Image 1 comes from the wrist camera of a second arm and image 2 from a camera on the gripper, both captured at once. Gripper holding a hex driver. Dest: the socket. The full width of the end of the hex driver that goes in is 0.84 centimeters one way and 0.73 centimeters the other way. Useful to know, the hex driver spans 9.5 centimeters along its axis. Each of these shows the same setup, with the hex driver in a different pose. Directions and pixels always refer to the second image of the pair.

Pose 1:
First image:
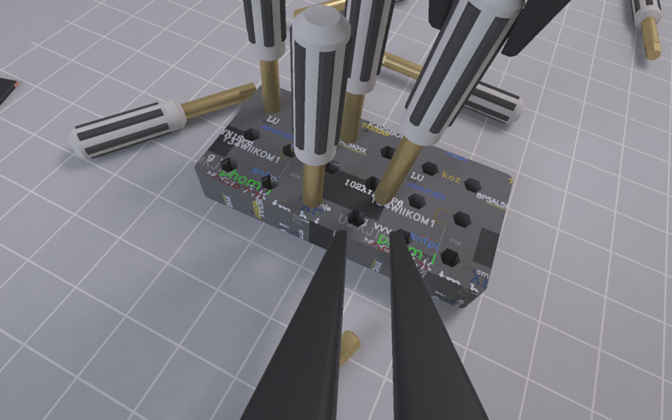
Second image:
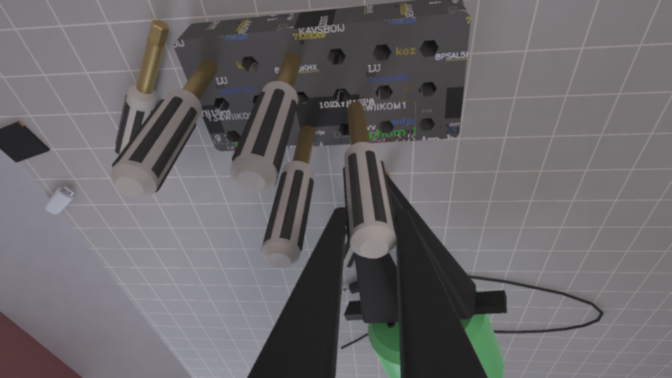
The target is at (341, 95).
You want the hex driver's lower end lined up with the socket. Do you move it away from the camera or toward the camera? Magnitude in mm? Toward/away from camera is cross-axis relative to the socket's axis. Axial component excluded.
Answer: toward, 5.3 mm

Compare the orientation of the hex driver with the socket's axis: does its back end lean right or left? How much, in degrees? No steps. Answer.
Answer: right, 6 degrees

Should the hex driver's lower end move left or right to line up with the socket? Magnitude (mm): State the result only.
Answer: left, 7.5 mm

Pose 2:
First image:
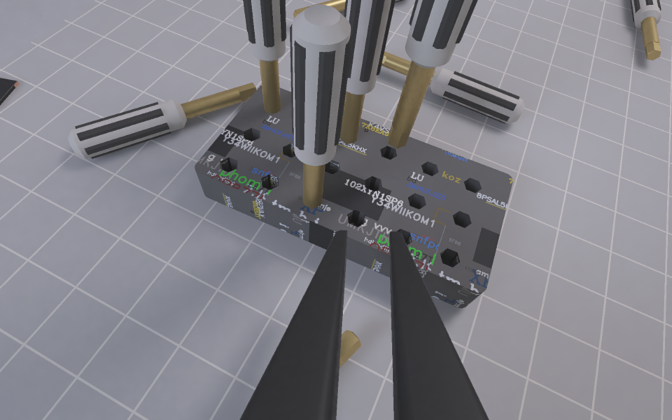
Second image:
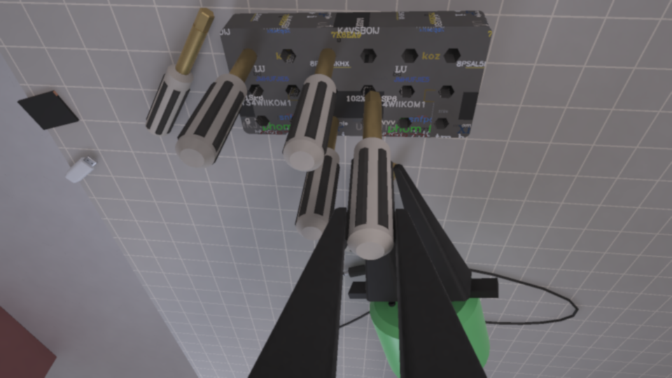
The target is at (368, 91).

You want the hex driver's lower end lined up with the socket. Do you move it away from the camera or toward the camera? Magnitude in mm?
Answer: away, 9.0 mm

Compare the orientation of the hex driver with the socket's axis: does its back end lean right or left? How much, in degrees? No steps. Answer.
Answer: right, 1 degree

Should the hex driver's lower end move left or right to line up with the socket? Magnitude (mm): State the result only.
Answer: left, 2.8 mm

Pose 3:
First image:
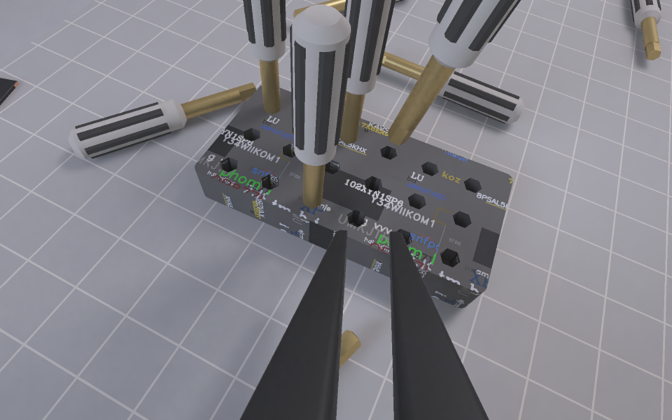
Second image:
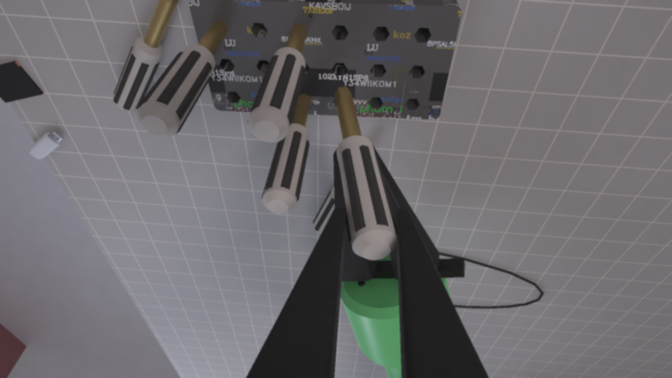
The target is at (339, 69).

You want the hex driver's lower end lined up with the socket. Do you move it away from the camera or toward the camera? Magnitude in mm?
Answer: away, 3.6 mm

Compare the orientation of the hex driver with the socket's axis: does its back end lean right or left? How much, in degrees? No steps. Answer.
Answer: right, 10 degrees

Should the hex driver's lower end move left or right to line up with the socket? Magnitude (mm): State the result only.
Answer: left, 3.0 mm

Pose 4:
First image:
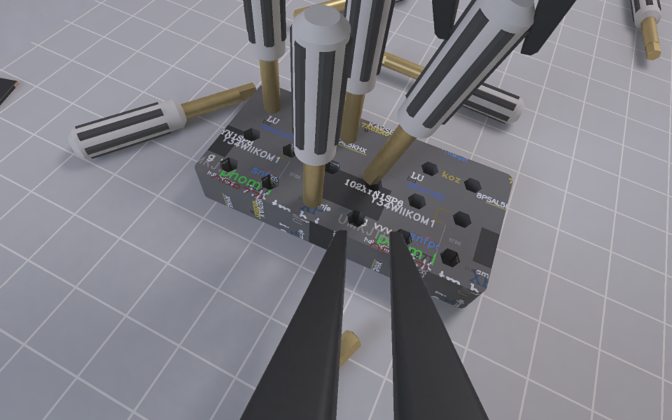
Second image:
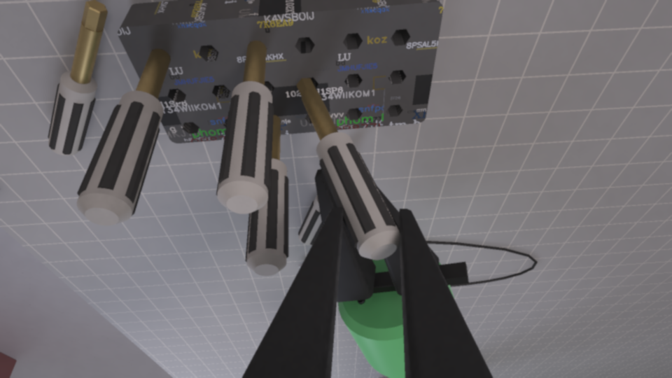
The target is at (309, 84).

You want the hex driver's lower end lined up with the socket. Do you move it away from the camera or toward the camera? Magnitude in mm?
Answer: away, 1.3 mm

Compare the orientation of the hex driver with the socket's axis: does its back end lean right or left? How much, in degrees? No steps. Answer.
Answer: right, 14 degrees

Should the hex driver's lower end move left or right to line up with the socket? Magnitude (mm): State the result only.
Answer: right, 2.3 mm
